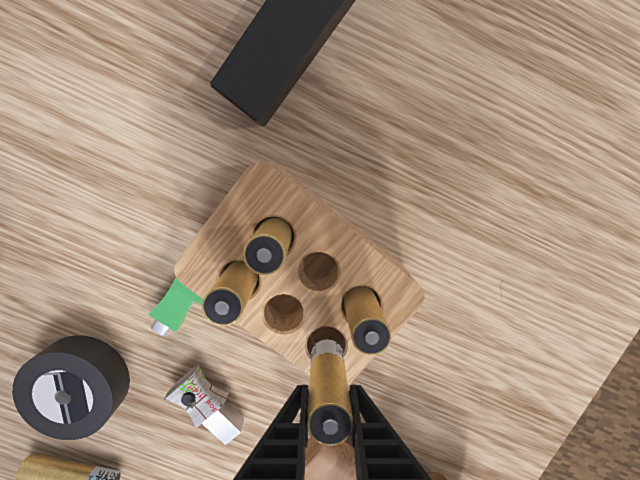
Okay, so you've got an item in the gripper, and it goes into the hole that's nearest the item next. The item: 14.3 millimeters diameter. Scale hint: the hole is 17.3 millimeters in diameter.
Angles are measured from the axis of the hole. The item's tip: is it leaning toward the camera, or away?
away
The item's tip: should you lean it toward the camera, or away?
toward
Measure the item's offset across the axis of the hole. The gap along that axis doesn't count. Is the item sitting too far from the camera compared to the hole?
Yes
